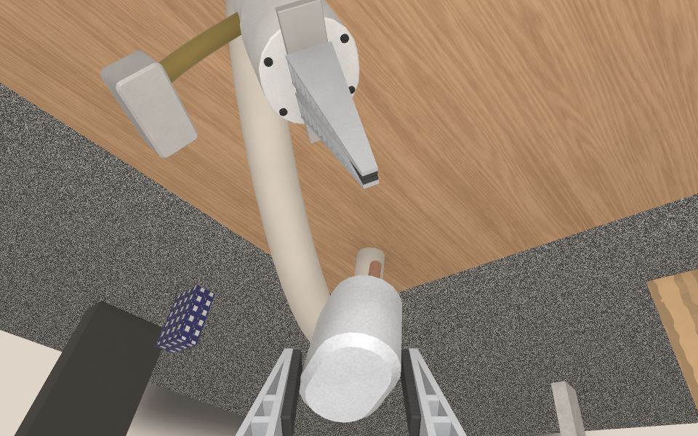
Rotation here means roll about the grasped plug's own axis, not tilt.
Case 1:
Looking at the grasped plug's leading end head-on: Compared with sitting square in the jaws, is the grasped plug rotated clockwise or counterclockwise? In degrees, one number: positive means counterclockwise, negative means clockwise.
+27
